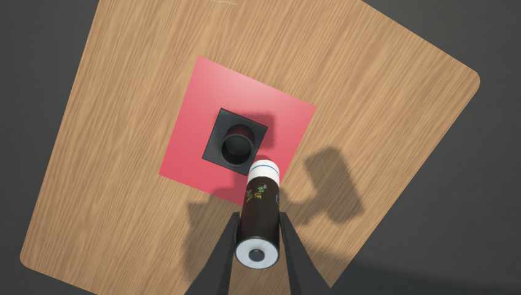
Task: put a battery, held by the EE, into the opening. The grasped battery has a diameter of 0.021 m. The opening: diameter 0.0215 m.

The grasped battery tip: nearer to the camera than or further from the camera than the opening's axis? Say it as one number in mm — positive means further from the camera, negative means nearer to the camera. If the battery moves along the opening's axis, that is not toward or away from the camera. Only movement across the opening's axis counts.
11
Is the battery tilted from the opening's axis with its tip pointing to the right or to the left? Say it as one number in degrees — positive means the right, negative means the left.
3
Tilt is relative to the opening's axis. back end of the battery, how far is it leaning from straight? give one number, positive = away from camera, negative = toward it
+11°
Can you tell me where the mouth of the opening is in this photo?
(236, 151)
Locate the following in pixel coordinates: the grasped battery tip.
(264, 172)
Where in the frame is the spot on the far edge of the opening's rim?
(234, 165)
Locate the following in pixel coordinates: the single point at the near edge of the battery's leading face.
(266, 159)
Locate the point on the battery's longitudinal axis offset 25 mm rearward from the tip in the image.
(262, 193)
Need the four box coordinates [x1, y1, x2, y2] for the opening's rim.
[221, 136, 250, 165]
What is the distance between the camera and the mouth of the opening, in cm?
18.0 cm
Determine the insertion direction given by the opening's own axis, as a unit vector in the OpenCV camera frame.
[0.00, -0.27, 0.96]
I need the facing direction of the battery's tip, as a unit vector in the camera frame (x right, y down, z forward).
[0.07, -0.44, 0.90]
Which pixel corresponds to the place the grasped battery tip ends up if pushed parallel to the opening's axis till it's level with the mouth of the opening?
(264, 168)
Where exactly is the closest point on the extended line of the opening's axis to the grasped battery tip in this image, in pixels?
(235, 154)
